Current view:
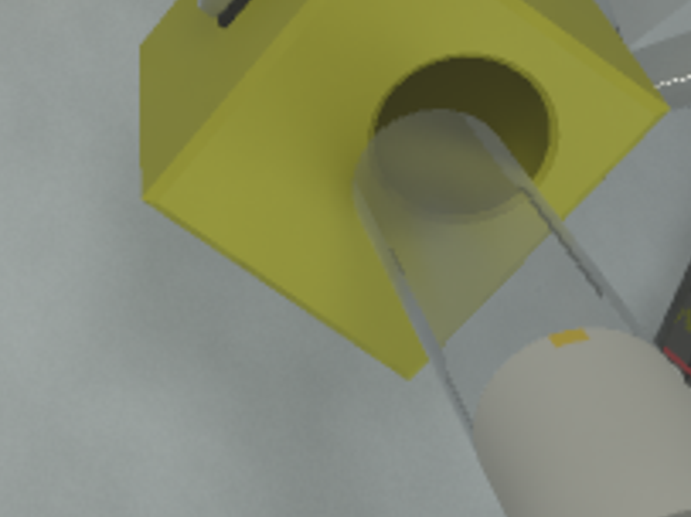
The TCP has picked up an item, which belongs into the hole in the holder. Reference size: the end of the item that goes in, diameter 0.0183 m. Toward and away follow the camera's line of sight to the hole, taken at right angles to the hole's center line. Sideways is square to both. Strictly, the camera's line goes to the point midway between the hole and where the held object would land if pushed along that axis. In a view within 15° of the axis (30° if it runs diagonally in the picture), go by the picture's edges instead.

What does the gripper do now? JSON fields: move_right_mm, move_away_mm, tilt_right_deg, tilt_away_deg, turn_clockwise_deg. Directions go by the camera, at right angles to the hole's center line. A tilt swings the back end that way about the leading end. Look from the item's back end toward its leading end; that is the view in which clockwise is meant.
{"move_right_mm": 5.0, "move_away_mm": -2.4, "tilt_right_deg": -5, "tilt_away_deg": 1, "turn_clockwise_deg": 0}
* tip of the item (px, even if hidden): (430, 180)
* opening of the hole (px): (462, 140)
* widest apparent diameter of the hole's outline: 179 px
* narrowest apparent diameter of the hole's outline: 156 px
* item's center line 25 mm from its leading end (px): (488, 275)
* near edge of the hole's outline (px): (434, 65)
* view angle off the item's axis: 27°
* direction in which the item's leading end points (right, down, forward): [0.00, -0.32, 0.95]
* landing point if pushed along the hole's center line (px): (427, 172)
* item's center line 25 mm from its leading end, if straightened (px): (467, 286)
